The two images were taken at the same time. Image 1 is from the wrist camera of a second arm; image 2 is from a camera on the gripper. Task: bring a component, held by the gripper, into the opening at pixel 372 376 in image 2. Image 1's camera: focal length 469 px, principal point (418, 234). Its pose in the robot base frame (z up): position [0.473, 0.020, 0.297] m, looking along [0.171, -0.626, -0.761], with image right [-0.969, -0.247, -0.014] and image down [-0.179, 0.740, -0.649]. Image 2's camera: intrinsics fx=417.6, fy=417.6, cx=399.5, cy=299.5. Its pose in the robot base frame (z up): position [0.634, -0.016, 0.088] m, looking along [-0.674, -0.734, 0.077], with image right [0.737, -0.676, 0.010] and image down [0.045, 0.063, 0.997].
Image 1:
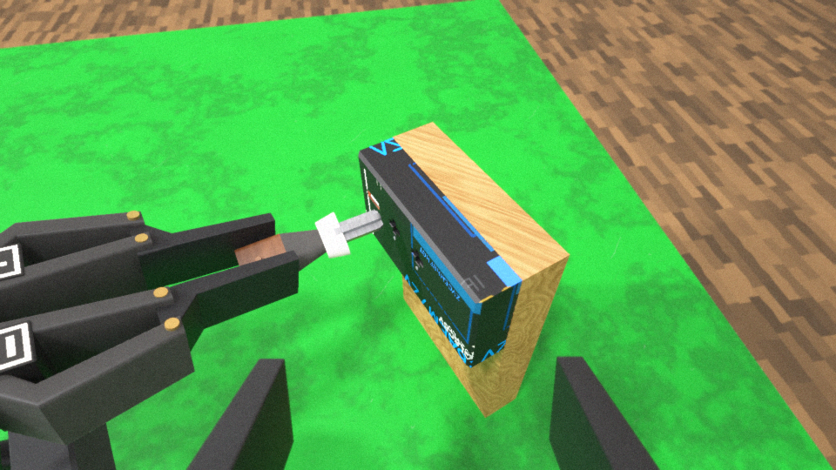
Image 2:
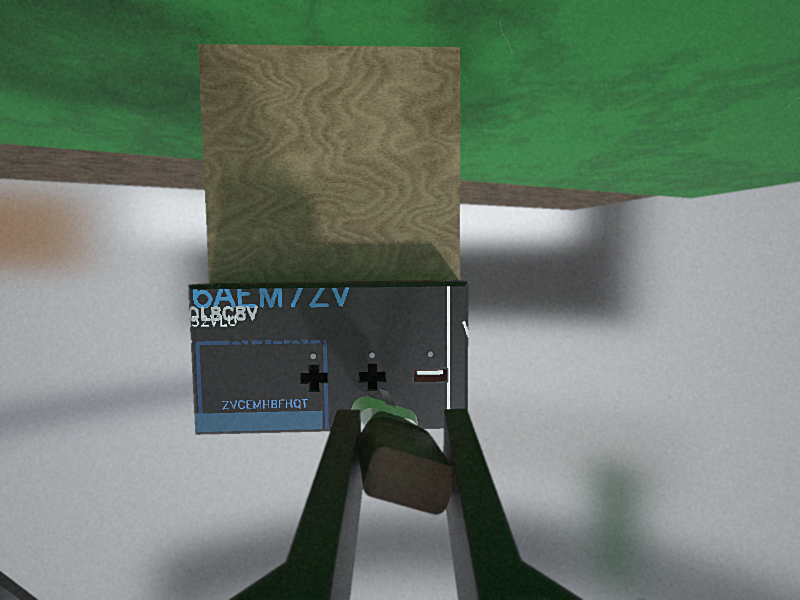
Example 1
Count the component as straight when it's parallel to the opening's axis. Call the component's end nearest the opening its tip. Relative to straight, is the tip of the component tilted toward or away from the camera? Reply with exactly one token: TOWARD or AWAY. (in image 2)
AWAY
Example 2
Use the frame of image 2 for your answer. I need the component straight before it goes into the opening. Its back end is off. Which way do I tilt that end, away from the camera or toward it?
Away from the camera.
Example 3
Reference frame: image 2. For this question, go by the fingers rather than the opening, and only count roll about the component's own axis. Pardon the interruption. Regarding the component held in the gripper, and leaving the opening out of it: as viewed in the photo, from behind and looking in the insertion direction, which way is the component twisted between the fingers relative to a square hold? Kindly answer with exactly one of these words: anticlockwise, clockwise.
clockwise
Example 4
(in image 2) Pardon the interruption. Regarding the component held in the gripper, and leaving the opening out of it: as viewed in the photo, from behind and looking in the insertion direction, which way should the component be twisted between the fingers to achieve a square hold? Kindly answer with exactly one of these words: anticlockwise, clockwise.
anticlockwise
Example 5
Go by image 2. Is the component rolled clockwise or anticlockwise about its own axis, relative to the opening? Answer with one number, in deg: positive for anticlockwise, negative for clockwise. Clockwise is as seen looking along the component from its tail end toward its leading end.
-20.5
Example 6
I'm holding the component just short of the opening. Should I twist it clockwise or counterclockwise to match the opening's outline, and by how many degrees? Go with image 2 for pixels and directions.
Counterclockwise, 20.5 degrees.
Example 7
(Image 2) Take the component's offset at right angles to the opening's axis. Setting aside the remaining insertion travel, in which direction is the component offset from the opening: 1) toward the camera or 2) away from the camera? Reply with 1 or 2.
2
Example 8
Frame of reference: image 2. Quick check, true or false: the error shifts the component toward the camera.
False
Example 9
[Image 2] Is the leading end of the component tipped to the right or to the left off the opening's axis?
left
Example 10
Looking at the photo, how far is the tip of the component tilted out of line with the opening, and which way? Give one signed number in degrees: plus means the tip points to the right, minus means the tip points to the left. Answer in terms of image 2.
-6.2°
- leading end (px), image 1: (380, 218)
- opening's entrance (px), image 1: (394, 227)
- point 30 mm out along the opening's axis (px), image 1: (337, 252)
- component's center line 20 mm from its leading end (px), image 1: (340, 233)
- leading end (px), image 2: (378, 401)
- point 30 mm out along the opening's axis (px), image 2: (369, 402)
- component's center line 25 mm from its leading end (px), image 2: (386, 422)
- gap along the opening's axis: 6 mm
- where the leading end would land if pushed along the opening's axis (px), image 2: (378, 396)
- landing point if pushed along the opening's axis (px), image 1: (391, 213)
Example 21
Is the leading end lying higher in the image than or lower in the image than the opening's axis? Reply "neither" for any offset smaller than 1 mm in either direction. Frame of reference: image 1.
higher
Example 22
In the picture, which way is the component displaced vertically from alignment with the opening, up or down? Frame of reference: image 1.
Up
